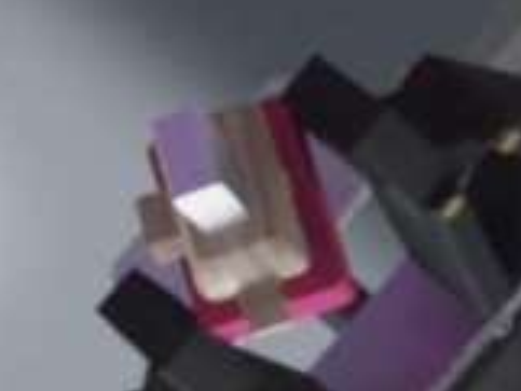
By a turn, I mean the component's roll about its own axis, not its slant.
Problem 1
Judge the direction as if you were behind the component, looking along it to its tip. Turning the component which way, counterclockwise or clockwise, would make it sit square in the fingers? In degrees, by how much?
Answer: Clockwise, 31 degrees
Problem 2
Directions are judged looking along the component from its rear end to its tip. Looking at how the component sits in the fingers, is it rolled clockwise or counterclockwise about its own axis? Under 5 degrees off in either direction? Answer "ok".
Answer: Counterclockwise
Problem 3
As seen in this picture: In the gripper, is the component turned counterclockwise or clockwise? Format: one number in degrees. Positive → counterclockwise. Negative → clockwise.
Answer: -31
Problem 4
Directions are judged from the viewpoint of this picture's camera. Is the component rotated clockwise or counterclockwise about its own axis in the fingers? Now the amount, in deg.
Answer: Clockwise, 31 degrees
